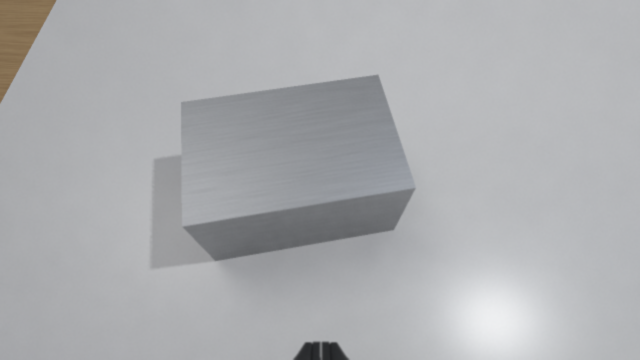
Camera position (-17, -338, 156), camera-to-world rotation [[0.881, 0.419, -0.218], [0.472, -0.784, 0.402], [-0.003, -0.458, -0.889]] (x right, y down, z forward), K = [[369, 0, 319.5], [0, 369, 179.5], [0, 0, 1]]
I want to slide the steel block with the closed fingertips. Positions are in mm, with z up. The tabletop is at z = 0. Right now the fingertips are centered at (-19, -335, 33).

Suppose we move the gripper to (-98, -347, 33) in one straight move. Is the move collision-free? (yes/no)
yes

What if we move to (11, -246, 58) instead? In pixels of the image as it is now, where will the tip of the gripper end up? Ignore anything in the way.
(535, 130)
